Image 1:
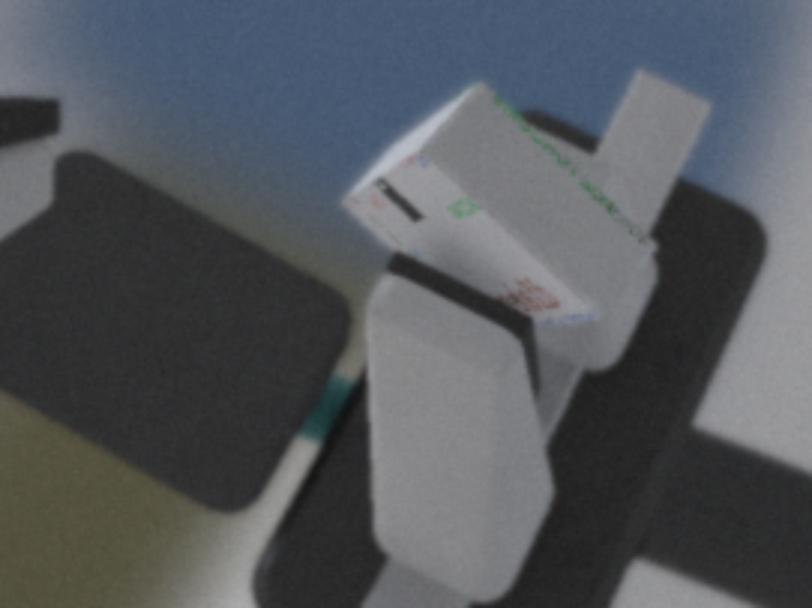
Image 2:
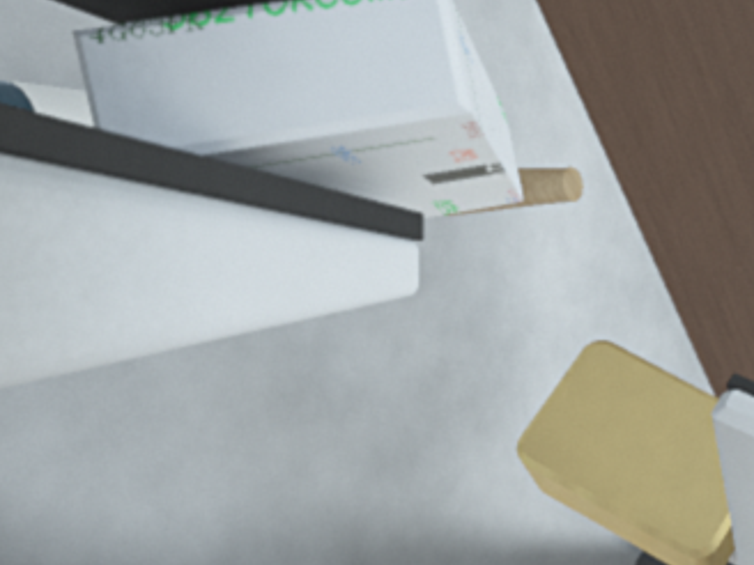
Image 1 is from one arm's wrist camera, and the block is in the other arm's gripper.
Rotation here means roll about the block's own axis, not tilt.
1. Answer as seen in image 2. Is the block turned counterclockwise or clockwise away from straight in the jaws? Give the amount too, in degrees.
12° counterclockwise
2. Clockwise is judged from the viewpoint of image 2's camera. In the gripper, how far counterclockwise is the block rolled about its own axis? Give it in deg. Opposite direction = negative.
12
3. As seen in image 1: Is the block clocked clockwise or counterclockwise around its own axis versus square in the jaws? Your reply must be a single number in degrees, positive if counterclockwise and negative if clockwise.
-12
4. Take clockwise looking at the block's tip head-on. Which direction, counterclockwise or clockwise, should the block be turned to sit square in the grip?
counterclockwise
